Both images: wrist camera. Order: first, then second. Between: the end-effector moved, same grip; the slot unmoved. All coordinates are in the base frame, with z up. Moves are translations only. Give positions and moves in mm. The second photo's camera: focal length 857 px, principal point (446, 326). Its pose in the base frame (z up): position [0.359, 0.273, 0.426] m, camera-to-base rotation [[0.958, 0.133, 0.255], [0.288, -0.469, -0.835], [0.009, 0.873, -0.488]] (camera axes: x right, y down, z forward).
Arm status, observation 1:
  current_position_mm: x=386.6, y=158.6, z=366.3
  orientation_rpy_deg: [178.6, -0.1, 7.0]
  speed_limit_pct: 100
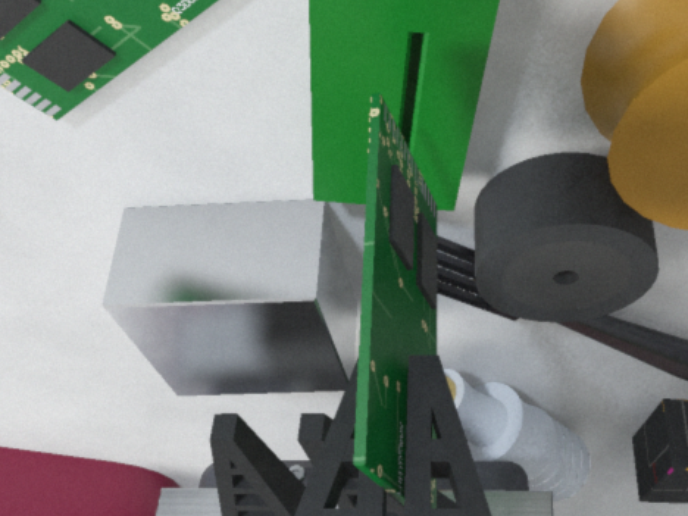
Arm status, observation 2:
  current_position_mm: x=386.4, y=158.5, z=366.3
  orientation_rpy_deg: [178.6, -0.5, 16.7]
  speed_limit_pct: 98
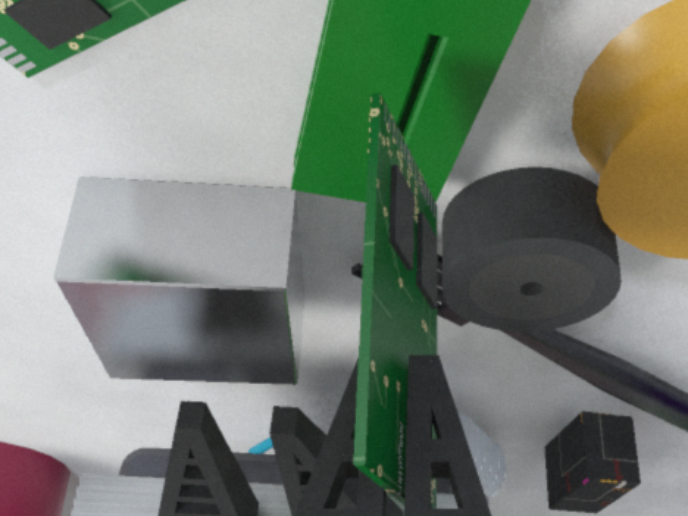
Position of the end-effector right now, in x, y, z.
x=386.4, y=158.5, z=366.3
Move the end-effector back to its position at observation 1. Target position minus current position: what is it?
x=0.2, y=0.1, z=0.0
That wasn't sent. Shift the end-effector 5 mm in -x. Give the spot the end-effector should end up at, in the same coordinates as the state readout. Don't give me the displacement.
x=381.4, y=158.5, z=366.3
